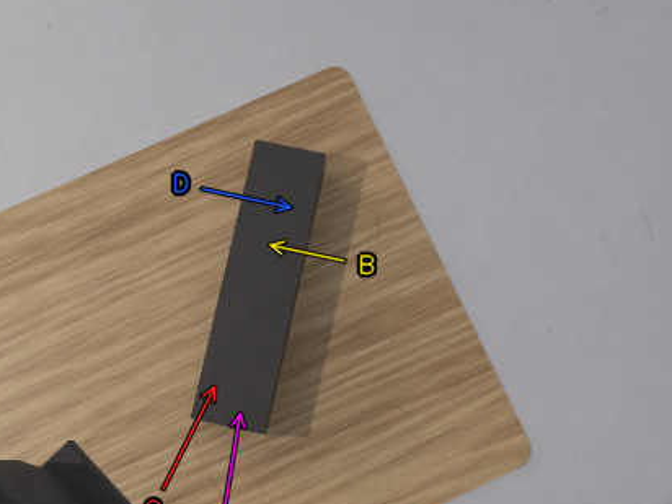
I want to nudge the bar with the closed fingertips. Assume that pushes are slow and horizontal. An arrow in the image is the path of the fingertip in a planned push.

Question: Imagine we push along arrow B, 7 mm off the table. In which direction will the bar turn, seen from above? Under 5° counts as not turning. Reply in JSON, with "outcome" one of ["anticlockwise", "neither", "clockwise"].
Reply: {"outcome": "anticlockwise"}
